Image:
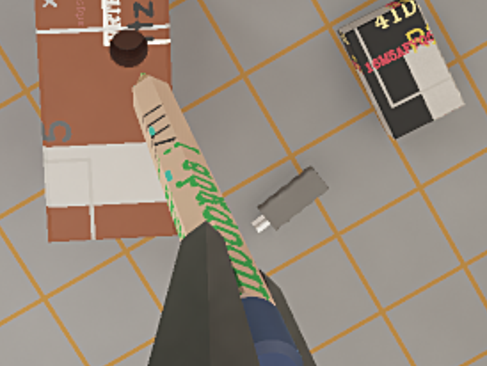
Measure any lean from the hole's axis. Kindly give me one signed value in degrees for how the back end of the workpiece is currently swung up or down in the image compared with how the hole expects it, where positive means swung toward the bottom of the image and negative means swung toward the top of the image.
+8°
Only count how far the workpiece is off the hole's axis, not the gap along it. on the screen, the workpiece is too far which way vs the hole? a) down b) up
a
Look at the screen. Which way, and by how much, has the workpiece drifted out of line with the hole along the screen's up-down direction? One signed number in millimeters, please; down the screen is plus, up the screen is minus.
+5.4 mm
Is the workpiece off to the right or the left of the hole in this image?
The right
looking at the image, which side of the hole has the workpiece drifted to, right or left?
right
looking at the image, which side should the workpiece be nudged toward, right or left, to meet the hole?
left
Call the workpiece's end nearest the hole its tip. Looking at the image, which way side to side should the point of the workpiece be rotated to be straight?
Right
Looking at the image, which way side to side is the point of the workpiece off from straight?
Left
